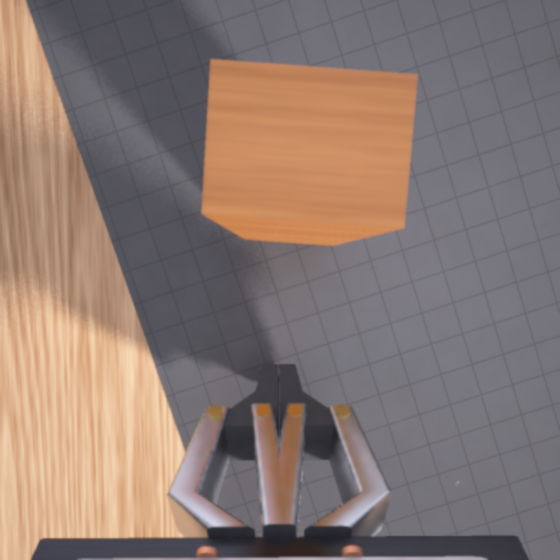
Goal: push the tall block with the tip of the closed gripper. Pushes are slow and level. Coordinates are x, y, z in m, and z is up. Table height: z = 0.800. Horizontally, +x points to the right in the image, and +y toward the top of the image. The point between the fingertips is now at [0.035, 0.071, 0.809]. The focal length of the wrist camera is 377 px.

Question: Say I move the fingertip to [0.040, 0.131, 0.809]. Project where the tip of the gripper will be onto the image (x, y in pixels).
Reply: [290, 226]

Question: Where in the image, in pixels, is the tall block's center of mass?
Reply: [296, 190]

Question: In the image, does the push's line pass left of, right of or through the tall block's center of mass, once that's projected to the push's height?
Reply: Through it

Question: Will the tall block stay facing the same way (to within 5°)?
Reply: Yes

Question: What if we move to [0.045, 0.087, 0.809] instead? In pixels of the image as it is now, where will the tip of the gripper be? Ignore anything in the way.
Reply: [303, 341]
